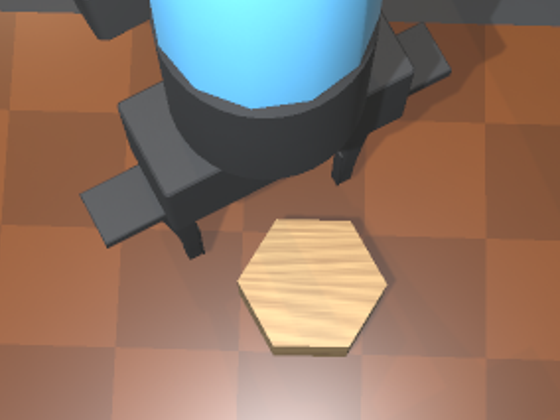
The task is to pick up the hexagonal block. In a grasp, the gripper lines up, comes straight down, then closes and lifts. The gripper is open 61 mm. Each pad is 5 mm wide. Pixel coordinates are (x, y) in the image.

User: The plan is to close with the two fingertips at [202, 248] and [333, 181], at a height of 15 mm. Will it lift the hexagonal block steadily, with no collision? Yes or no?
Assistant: No
